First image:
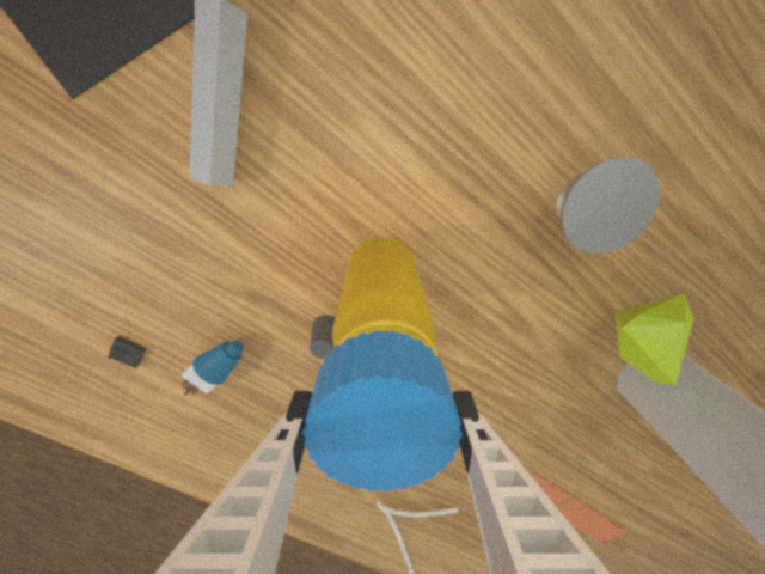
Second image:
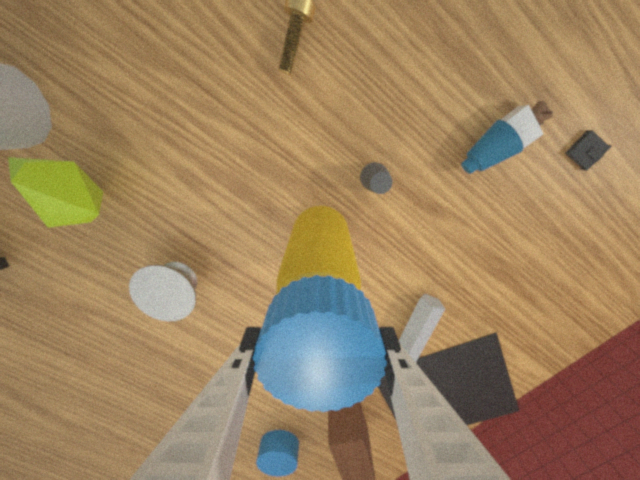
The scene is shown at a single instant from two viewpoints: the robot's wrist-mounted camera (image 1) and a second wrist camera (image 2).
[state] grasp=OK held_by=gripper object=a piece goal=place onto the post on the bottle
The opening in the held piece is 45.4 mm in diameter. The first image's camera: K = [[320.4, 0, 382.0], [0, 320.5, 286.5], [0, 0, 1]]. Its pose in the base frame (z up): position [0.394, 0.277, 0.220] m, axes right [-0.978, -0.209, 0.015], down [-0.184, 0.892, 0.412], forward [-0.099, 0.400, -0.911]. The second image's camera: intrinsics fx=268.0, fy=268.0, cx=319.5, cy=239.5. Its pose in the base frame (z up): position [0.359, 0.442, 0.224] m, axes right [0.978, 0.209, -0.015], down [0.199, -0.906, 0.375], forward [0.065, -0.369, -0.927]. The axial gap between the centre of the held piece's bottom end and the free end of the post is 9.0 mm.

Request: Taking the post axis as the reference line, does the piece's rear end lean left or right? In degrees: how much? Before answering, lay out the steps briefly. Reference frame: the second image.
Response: Leading end at x=320, y=322
20 mm back along its center line: x=319, y=356
If it were straight, that would be at x=319, y=356
The difference has a component of 0.0 px right
At about 2.52 px/mm, that's 0.0 / 2.52 = 0.0 mm
Its rear end leans asin(0.0 / 20) = 0° that way
=> 0°

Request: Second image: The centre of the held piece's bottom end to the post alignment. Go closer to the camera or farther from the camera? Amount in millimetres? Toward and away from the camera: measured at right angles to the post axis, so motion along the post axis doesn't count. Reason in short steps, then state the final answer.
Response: The second image: leading end at x=320, y=322, post at x=317, y=312
The first image: leading end at x=381, y=385, post at x=385, y=368
Let g be the gap along the axis, d the offset away from the second image's camera, and s the offset to the right in the second image
s ≈ 1.5 mm
In the second image it looks 4.6 mm out along the axis: 0.6 g + 0.8 d - 0.01 s = 4.6
In the first image it looks 6.4 mm out along the axis: 0.63 g - 0.78 d - 0.04 s = 6.4
Solving: g = 9.0 mm, d = -1.0 mm
=> 1.0 mm farther

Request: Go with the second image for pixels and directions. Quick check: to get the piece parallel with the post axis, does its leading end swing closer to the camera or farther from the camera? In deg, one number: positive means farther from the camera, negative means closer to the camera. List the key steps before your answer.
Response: Leading end at x=320, y=322
20 mm back along its center line: x=319, y=356
If it were straight, that would be at x=319, y=356
The difference has a component of 0.0 px farther from the camera
At about 1.93 px/mm, that's 0.0 / 1.93 = 0.0 mm
Its rear end leans asin(0.0 / 20) = 0° that way
=> 0

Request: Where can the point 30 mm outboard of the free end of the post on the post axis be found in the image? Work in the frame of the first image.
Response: x=387, y=427

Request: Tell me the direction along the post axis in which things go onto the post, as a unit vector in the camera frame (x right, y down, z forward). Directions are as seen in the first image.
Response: [-0.01, -0.41, 0.91]

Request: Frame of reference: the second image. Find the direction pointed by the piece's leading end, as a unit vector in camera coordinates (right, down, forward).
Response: [0.01, -0.38, 0.93]

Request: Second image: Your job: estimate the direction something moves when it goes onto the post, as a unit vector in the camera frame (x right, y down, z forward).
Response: [0.01, -0.37, 0.93]

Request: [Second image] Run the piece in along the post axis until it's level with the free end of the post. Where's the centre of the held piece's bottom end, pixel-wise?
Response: x=320, y=310

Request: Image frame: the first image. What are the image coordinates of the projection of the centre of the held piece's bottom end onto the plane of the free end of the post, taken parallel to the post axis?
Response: x=381, y=370
